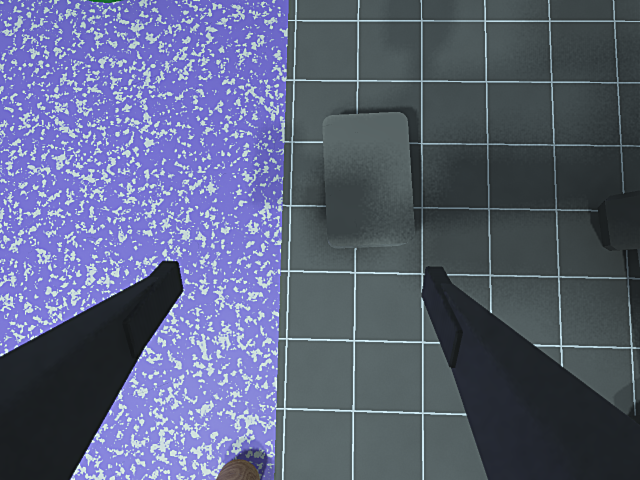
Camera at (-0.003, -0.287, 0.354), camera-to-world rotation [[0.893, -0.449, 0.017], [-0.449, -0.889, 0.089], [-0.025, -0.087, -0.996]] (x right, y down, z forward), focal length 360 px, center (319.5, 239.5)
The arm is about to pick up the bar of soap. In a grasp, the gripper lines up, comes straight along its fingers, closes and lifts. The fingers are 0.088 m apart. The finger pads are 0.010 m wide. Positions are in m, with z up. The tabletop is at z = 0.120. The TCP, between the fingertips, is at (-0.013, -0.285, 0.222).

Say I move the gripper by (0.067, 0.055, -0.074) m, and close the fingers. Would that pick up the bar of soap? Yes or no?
No

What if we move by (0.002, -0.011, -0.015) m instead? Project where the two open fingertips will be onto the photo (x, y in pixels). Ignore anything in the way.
(211, 298) and (430, 304)

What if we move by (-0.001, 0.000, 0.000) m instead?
(179, 277) and (420, 282)

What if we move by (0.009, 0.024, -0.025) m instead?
(200, 217) and (400, 221)

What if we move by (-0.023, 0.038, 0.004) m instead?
(76, 211) and (317, 215)
